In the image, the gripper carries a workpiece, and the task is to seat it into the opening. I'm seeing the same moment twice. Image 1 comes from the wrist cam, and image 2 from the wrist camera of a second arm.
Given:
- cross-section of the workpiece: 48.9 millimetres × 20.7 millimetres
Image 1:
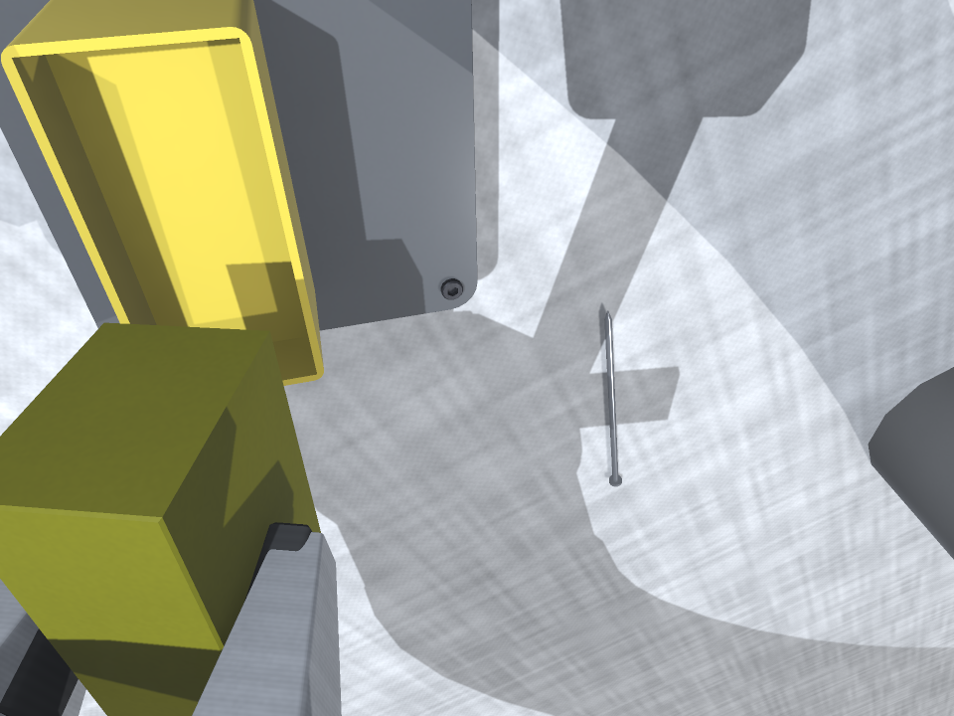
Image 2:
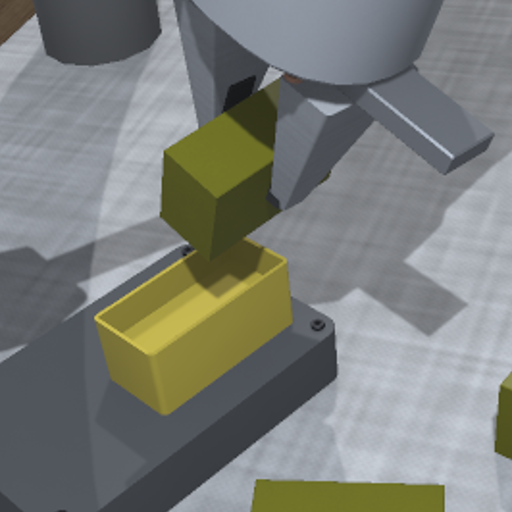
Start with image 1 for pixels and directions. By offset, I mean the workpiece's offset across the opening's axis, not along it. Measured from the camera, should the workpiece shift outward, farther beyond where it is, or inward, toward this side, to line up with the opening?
Inward

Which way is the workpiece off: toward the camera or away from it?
Away from the camera, 24 mm.

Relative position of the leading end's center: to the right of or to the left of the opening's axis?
Right

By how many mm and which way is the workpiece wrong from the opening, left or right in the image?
7 mm right

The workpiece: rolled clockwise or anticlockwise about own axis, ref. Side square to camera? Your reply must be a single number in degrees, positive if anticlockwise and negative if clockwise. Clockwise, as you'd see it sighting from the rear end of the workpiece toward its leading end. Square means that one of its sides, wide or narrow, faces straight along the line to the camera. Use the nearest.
30

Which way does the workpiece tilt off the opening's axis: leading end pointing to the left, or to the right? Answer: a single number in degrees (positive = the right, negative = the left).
20

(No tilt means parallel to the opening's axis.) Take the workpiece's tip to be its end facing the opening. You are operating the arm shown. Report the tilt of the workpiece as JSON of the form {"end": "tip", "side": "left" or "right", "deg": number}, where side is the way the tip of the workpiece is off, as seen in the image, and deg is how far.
{"end": "tip", "side": "right", "deg": 20}

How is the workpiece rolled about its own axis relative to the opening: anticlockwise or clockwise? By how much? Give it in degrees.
0°
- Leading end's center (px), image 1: [235, 465]
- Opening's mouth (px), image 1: [195, 248]
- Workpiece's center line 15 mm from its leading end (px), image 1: [190, 554]
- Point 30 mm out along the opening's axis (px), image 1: [177, 394]
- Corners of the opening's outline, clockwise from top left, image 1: [11, 57], [239, 37], [317, 374], [164, 400]
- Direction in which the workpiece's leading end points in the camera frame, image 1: [0.10, -0.62, 0.78]
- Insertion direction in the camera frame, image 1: [-0.24, -0.63, 0.74]
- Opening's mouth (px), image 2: [192, 288]
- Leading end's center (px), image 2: [246, 197]
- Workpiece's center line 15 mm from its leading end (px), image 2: [251, 162]
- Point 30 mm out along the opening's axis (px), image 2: [176, 203]
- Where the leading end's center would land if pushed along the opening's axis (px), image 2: [252, 248]
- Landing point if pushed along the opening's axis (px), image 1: [238, 381]
